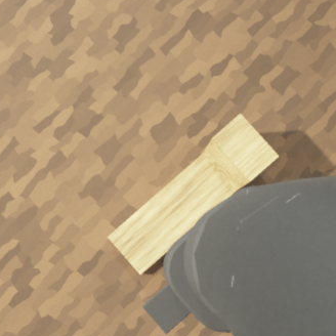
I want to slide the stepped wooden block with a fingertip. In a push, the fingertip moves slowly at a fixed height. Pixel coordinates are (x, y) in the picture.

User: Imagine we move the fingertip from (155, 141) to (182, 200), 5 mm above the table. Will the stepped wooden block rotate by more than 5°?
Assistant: Yes
